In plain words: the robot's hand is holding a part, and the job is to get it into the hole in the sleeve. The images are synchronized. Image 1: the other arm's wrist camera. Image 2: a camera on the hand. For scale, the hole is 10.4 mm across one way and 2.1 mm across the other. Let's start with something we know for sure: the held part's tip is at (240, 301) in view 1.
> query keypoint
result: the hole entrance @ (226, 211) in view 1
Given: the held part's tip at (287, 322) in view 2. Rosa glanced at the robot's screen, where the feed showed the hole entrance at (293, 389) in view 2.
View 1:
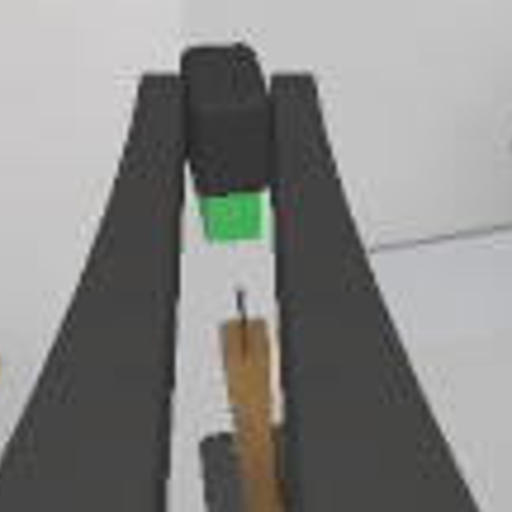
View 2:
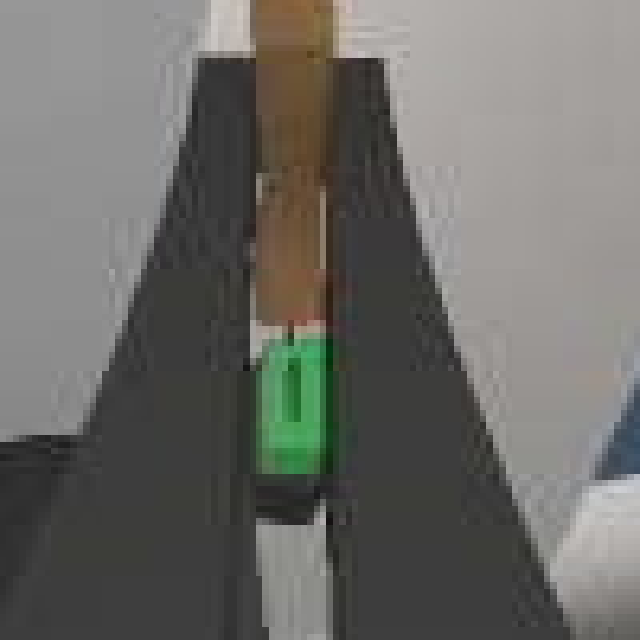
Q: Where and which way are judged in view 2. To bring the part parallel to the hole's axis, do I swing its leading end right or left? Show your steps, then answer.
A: Leading end at (287, 322)
50 mm back along its center line: (290, 76)
If it were straight, that would be at (327, 78)
The difference has a component of 36.7 px left
At about 10.16 px/mm, that's 36.7 / 10.16 = 3.6 mm
Its back end leans asin(3.6 / 50) = 4° that way, so its leading end points right
=> left
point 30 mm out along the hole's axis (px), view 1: (227, 359)
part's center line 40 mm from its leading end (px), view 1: (257, 473)
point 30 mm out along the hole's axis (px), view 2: (314, 276)
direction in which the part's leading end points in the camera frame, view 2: [0.01, 0.62, 0.78]
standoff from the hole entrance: 18.2 mm
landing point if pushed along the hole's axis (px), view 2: (276, 387)
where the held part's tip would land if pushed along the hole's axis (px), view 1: (240, 209)
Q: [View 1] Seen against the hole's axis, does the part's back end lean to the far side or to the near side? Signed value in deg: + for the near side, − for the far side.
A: -1
